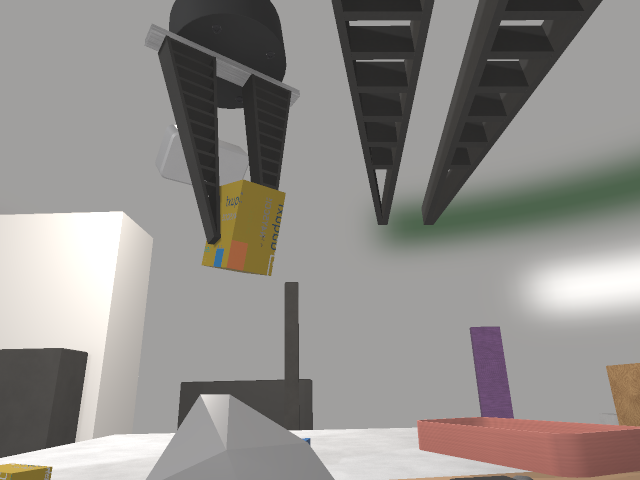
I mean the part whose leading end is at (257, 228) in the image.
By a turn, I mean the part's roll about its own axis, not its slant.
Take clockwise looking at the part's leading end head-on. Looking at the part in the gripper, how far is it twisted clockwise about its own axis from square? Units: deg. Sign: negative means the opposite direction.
2
